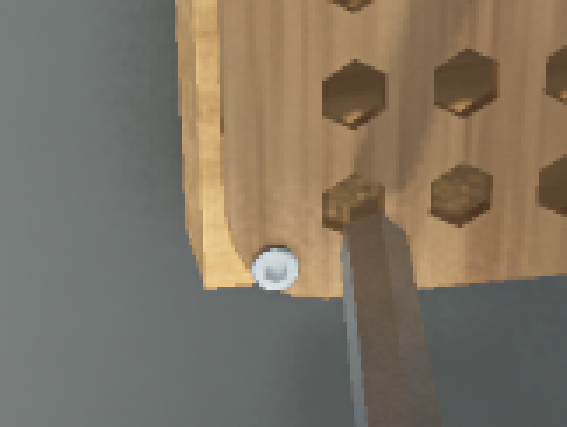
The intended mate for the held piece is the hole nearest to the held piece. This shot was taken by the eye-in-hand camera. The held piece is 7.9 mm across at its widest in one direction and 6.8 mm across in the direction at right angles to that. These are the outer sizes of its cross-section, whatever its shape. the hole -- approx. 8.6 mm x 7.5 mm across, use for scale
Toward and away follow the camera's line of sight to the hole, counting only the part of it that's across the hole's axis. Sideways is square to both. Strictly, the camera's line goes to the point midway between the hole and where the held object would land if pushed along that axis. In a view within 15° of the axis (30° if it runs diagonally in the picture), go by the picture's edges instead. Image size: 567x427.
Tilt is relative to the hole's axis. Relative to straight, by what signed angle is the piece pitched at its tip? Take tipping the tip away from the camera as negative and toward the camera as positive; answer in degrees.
-6°

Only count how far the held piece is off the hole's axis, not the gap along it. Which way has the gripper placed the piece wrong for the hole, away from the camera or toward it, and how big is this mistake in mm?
Away from the camera, 0.9 mm.

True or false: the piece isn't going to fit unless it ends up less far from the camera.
True

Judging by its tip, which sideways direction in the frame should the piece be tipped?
Left

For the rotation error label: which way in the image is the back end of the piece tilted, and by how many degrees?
Left, 8°

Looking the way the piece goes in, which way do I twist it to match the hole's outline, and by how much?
Counterclockwise, 11°
